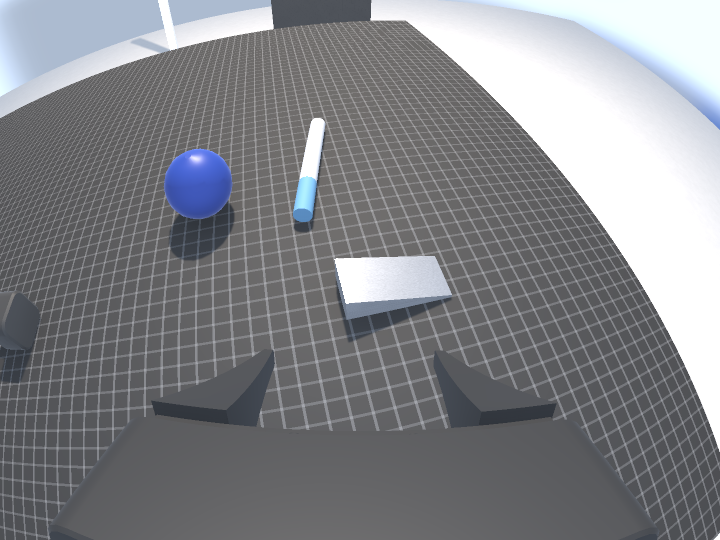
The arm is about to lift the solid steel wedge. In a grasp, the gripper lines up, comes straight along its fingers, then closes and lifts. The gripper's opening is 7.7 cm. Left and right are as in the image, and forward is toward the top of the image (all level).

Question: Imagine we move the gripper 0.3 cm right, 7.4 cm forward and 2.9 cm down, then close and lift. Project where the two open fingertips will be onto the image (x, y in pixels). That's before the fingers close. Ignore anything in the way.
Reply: (301, 267) and (419, 268)

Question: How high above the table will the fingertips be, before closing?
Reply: 2.9 cm

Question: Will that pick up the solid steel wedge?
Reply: No.

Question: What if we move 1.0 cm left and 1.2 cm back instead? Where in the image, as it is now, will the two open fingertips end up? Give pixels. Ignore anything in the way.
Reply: (251, 378) and (415, 381)

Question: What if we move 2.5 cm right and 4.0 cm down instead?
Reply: (330, 383) and (461, 381)

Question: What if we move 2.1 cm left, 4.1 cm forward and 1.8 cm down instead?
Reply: (252, 301) and (384, 303)

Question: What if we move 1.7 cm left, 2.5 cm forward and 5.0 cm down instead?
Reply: (267, 348) and (389, 350)
